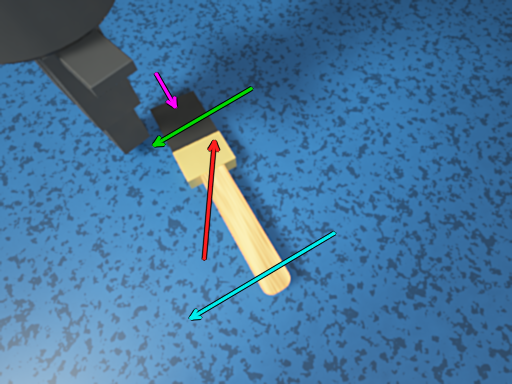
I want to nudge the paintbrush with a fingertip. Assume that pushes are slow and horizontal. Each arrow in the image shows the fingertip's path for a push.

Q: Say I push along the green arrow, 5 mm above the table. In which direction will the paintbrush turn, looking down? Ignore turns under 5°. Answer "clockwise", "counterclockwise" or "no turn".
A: counterclockwise
